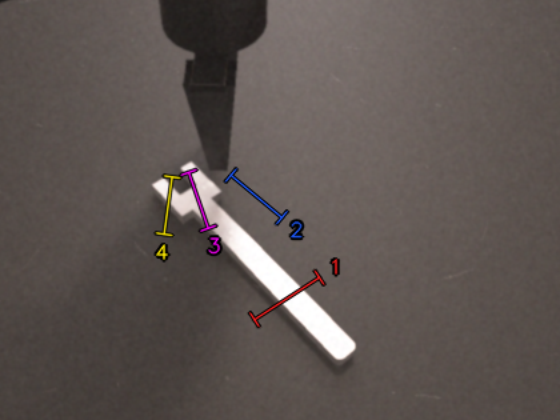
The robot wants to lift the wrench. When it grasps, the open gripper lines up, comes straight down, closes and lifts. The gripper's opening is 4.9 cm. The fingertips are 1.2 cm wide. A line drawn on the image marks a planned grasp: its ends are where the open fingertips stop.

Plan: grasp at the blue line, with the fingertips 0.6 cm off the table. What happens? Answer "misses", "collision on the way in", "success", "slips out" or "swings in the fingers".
misses
